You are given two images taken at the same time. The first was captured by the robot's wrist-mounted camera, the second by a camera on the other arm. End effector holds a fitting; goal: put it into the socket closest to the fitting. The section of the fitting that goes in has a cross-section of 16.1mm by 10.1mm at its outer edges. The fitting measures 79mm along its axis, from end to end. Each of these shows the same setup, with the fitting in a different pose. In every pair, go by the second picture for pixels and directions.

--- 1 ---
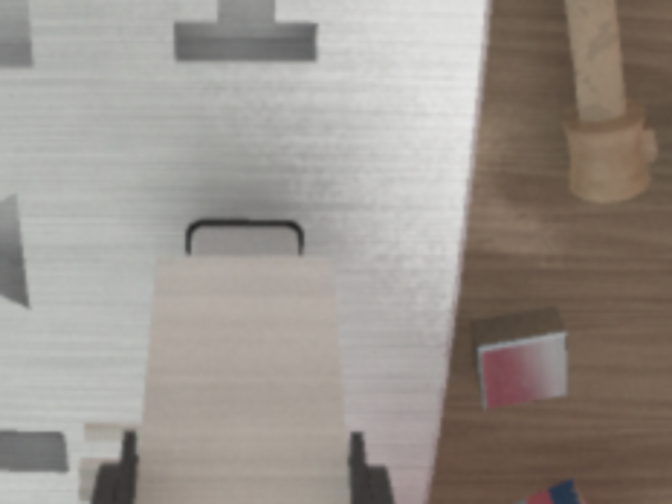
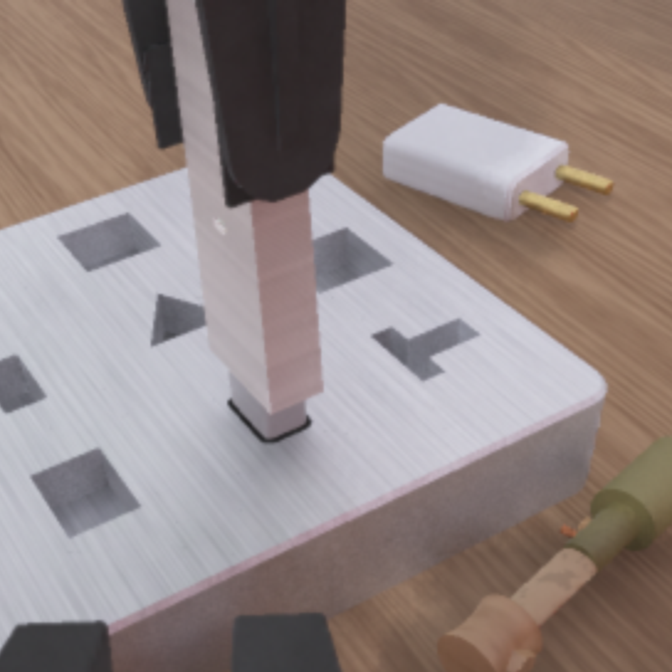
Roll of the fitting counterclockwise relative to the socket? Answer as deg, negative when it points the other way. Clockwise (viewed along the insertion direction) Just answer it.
0
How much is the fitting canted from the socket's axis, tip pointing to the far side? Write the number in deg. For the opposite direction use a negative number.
0
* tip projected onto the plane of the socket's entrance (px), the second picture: (269, 412)
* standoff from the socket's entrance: 0 mm

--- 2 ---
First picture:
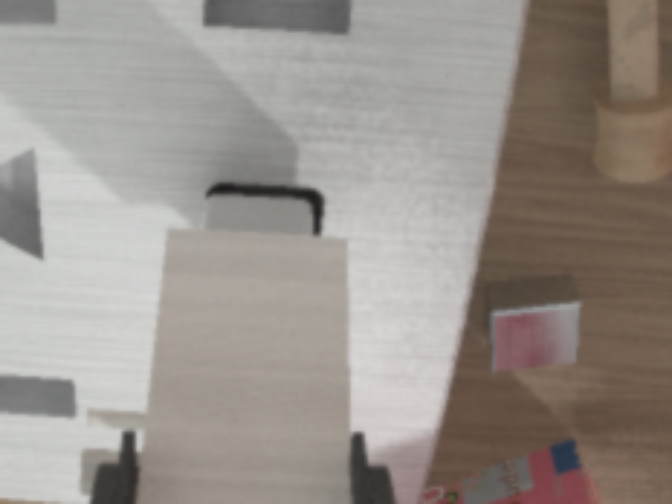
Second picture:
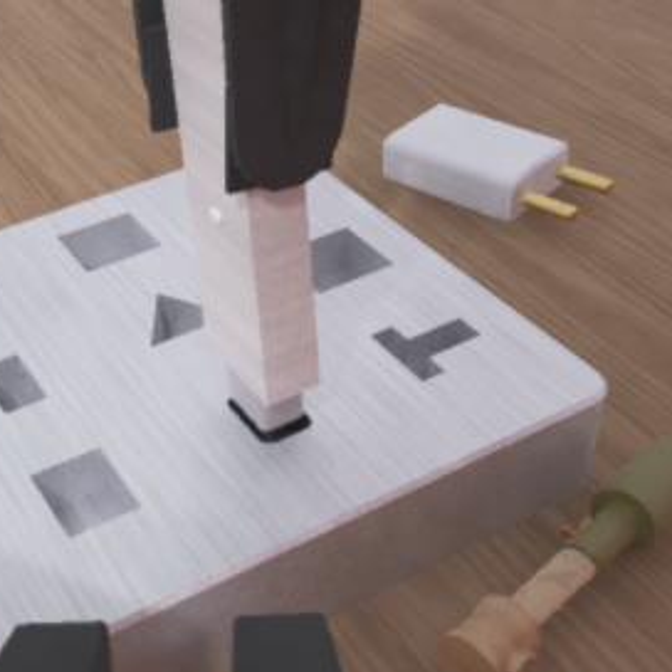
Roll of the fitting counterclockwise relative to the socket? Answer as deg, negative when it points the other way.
0
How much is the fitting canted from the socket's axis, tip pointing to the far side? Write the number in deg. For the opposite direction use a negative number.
0
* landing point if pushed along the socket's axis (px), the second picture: (266, 409)
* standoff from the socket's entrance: 1 mm

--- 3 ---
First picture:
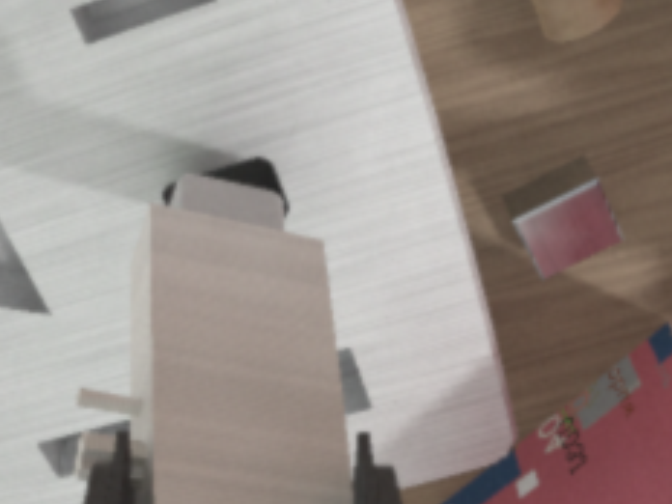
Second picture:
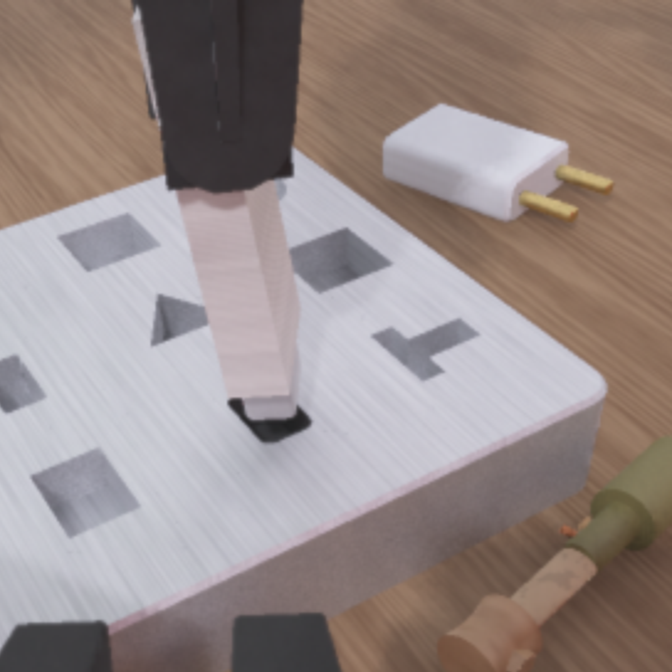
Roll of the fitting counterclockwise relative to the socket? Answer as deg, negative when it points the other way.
-36
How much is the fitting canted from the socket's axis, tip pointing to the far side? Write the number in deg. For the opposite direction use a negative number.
+3
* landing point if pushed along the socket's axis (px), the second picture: (276, 409)
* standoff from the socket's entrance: 4 mm

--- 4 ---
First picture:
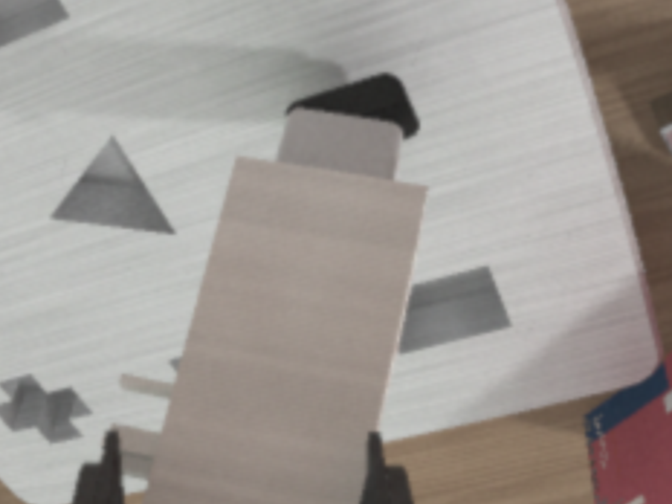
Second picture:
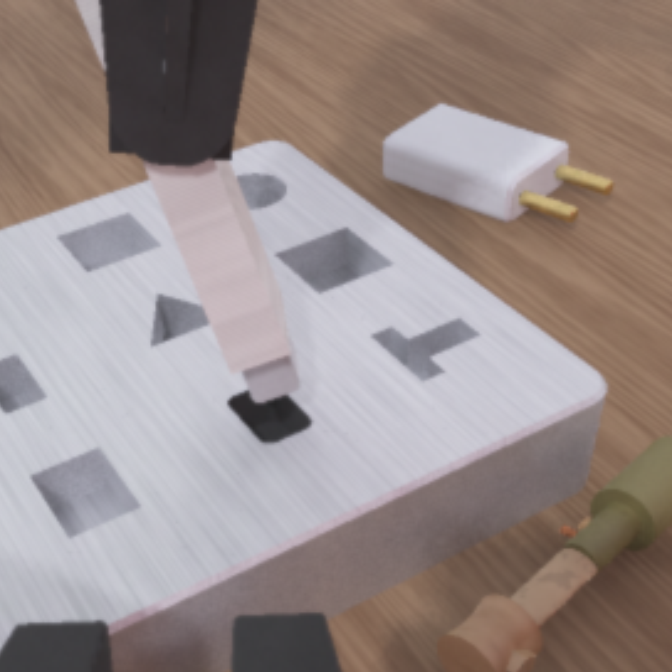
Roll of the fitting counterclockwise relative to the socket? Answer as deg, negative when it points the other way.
-25
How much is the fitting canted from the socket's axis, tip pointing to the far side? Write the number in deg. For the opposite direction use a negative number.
-8
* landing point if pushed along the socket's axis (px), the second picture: (278, 407)
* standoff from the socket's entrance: 8 mm
